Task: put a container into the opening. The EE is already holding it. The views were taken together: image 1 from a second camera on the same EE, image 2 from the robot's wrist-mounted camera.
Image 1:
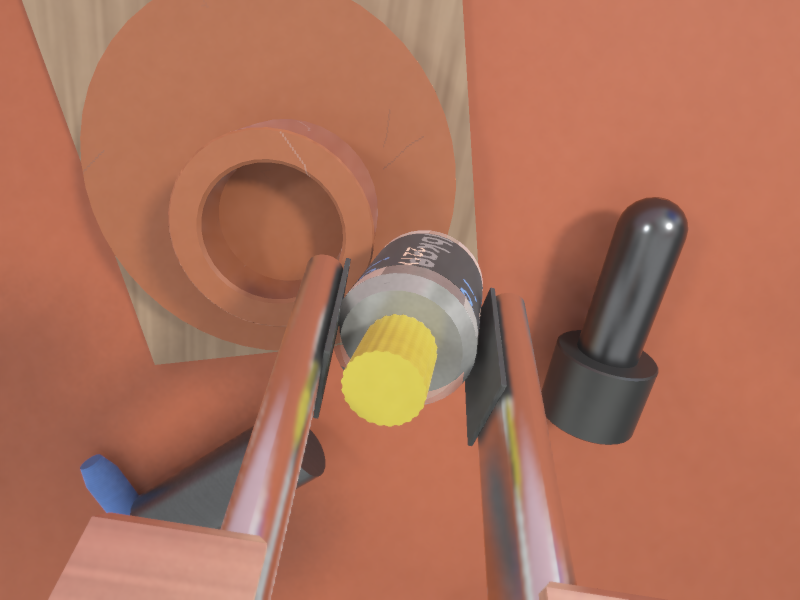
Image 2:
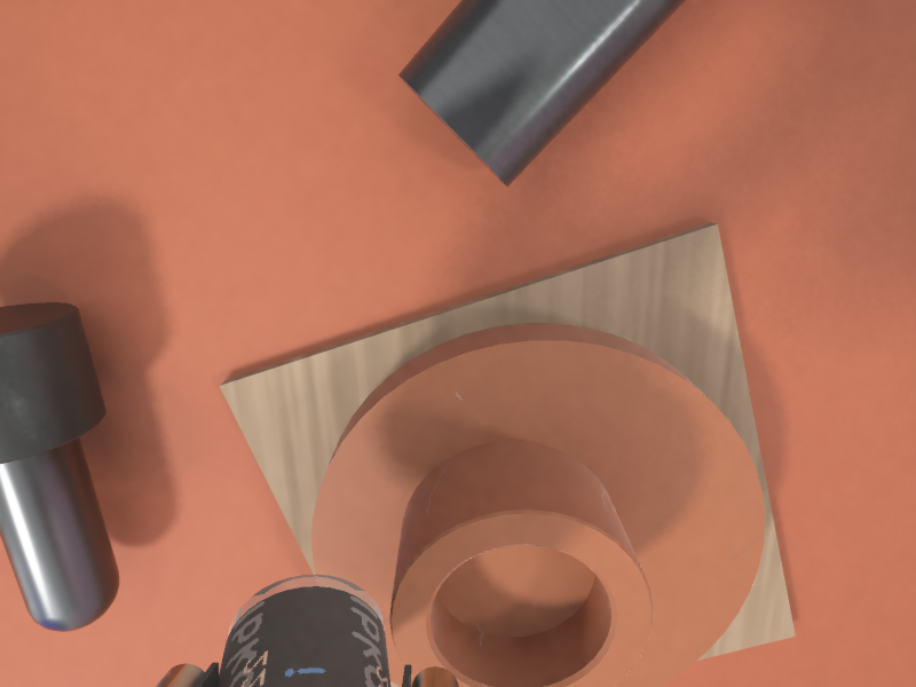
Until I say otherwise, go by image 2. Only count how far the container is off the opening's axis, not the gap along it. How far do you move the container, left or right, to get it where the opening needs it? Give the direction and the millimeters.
33.8 mm right

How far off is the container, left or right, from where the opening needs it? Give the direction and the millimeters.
33.8 mm left

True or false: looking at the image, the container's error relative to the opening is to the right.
False

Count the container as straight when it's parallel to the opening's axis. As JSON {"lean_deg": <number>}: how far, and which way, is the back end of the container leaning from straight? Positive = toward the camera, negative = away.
{"lean_deg": 2}

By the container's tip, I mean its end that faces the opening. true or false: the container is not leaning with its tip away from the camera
false

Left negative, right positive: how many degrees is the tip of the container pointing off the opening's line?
-11°

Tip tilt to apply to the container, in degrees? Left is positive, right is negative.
-11°
